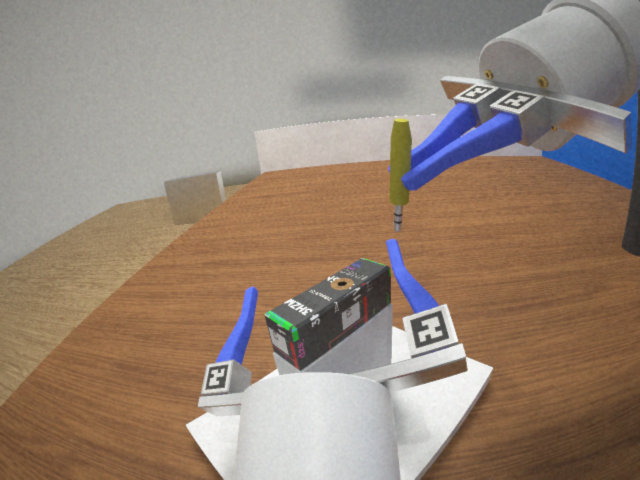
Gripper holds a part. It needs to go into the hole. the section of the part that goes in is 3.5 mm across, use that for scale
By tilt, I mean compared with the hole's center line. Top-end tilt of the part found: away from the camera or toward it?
The top end is tilted 12.6° toward the camera.
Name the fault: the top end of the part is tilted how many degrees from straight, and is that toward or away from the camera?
12.6 degrees toward the camera
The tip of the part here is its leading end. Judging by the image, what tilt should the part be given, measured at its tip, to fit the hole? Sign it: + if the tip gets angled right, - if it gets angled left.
3.3°
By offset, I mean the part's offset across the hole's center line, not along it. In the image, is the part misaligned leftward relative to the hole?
No
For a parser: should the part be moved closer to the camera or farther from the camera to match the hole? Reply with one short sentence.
It should be moved closer to the camera.
